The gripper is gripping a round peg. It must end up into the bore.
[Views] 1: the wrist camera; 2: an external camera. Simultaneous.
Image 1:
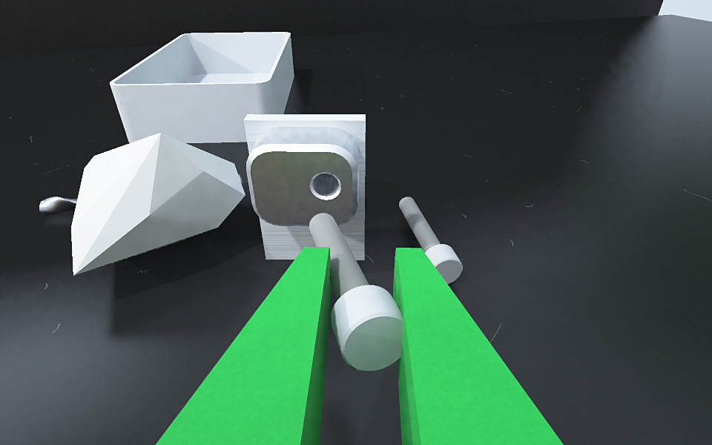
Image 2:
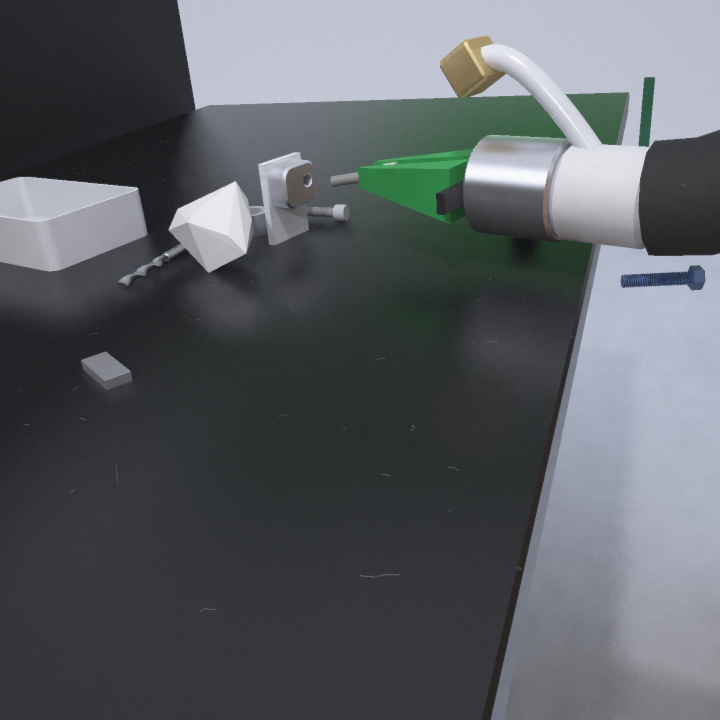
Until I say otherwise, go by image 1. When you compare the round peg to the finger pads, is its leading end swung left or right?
Left

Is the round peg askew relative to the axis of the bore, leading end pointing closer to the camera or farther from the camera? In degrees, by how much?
12 degrees farther

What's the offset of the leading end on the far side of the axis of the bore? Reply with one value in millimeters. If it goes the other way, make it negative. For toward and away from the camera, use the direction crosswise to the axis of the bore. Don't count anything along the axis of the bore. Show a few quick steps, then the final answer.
Image 1: leading end at (322, 225), bore at (325, 186)
Image 2: leading end at (332, 181), bore at (307, 180)
Let g be the gap along the axis, d the offset away from image 1's camera, and s the offset to the right in image 1
s ≈ 0.8 mm
In image 1 it looks 11.0 mm out along the axis: 0.5 g + 0.87 d - 0.01 s = 11.0
In image 2 it looks 18.1 mm out along the axis: 0.77 g + 0.08 d + 0.63 s = 18.1
Solving: g = 22.9 mm, d = -0.5 mm
Final answer: -0.5
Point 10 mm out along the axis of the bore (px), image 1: (322, 202)
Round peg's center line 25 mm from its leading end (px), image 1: (343, 270)
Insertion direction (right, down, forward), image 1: [0.02, -0.56, 0.83]
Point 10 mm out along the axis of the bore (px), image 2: (318, 181)
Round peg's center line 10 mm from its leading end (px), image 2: (345, 179)
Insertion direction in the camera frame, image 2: [-0.81, -0.21, 0.55]
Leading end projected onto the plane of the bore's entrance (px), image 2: (308, 179)
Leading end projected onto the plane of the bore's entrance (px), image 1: (328, 185)
